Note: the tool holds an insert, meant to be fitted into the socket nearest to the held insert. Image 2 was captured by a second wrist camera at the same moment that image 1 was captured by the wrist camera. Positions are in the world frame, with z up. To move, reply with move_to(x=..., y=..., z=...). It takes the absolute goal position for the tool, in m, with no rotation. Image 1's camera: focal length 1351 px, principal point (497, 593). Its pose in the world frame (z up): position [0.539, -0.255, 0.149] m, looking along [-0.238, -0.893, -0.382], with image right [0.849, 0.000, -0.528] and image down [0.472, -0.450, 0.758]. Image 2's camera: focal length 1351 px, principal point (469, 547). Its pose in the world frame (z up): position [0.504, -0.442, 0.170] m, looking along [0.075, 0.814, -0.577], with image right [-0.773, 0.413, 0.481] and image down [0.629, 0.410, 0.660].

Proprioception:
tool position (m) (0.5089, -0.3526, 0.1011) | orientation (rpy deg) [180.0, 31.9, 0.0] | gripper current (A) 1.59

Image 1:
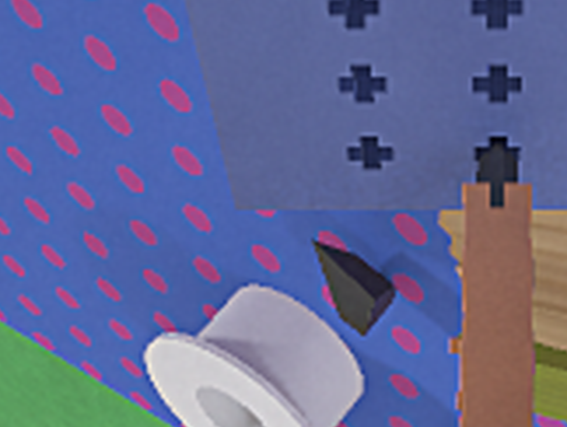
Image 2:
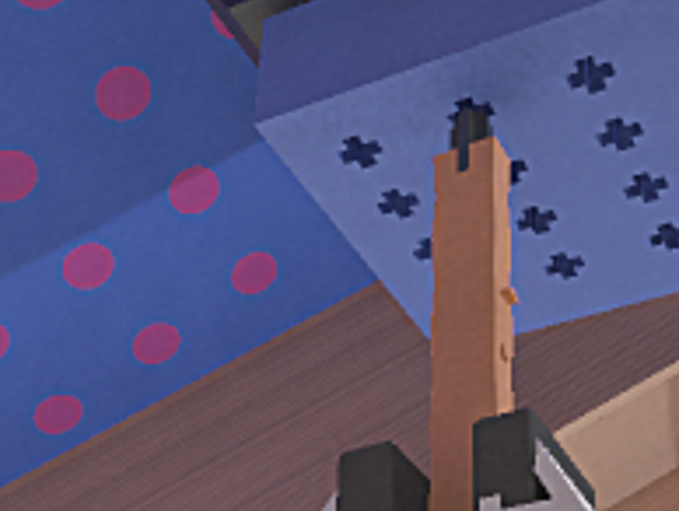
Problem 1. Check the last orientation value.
[180.0, 31.9, 0.0]

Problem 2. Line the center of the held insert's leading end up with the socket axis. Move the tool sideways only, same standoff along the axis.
move_to(x=0.5089, y=-0.3526, z=0.1011)

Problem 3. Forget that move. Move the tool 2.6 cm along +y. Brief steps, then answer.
Now at (0.5089, -0.3526, 0.1011)
Move by (0.0000, 0.0260, 0.0000)
x: 0.5089 + 0.0000 = 0.5089
y: -0.3526 + 0.0260 = -0.3266
z: 0.1011 + 0.0000 = 0.1011
Final answer: move_to(x=0.5089, y=-0.3266, z=0.1011)
